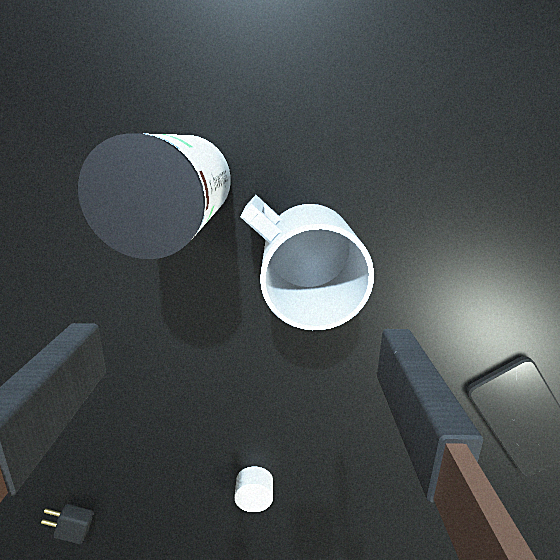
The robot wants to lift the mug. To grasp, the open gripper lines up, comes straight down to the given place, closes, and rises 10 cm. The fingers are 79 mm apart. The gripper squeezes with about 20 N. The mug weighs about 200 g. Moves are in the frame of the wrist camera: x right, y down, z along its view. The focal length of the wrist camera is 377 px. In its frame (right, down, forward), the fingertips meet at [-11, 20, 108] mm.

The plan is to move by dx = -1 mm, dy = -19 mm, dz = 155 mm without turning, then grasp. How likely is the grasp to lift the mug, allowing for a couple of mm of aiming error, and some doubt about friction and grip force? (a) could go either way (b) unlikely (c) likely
a
